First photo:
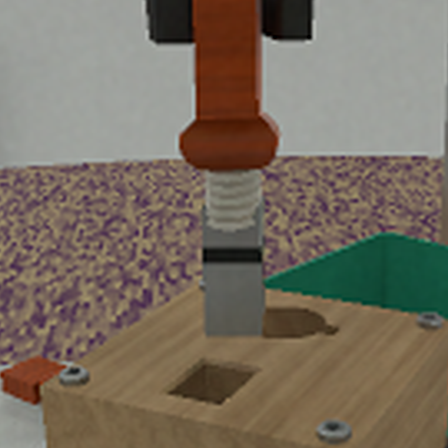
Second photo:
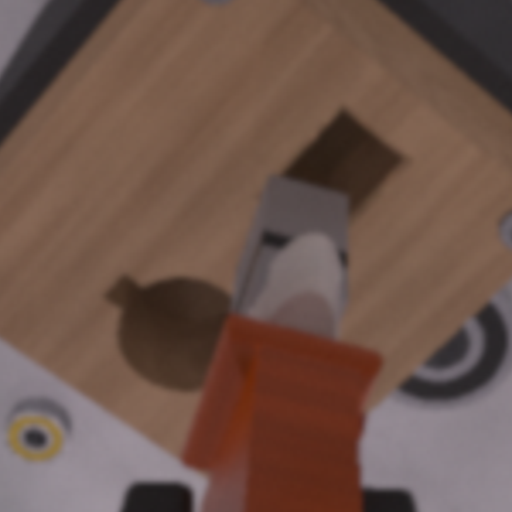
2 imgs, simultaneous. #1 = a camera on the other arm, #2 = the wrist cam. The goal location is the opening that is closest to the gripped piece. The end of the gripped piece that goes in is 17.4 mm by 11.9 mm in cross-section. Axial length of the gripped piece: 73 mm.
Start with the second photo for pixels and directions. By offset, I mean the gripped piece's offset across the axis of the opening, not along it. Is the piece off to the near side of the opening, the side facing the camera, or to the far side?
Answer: far
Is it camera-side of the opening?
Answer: No.
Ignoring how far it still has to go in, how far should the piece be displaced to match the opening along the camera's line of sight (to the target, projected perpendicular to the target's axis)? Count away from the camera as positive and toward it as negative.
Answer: -3.7 mm
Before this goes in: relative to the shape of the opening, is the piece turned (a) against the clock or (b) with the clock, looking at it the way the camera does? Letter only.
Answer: a
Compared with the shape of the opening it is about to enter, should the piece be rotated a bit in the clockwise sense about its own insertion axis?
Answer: Yes
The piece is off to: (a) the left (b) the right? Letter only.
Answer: a
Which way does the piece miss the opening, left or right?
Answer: left
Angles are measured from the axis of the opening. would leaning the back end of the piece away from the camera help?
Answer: no
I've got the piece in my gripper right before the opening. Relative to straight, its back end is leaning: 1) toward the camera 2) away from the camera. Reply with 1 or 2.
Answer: 2
